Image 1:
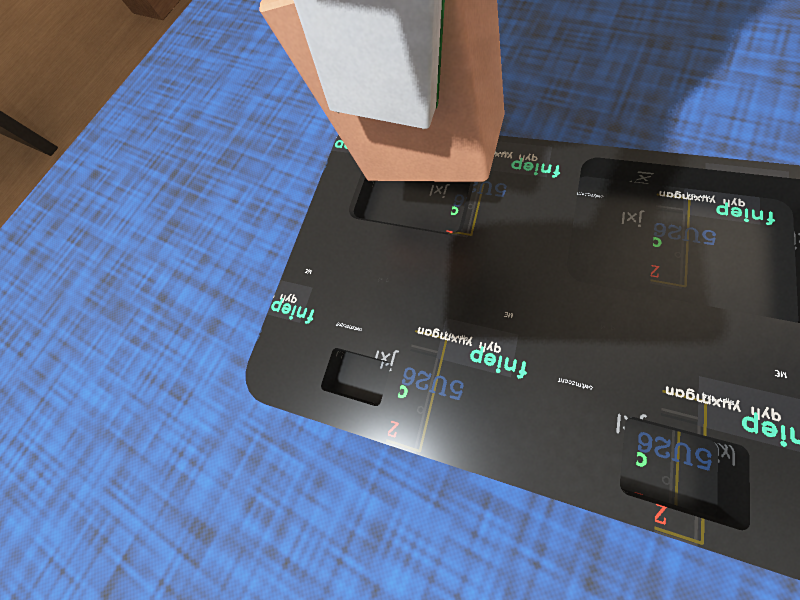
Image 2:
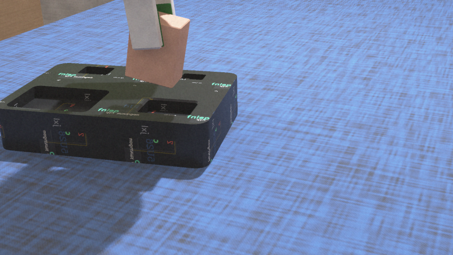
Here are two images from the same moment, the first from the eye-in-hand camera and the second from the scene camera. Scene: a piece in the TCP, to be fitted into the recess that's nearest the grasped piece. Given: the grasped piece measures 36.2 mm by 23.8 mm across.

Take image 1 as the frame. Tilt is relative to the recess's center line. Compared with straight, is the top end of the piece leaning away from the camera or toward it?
Away

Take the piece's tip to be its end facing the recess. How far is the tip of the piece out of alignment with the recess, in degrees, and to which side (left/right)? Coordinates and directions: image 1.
10 degrees, right

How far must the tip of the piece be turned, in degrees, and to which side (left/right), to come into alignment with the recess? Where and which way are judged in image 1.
10 degrees, left

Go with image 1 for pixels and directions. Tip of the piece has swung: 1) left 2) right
2

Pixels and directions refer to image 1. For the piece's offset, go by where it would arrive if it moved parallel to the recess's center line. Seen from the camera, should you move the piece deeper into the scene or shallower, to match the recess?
Deeper

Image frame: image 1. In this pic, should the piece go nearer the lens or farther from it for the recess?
Farther

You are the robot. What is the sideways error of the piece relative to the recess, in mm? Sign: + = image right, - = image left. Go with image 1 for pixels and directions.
+9 mm

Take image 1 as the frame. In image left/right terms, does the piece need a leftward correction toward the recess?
Yes

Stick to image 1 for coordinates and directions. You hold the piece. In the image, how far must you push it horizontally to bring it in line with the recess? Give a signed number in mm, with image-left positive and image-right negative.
+9 mm
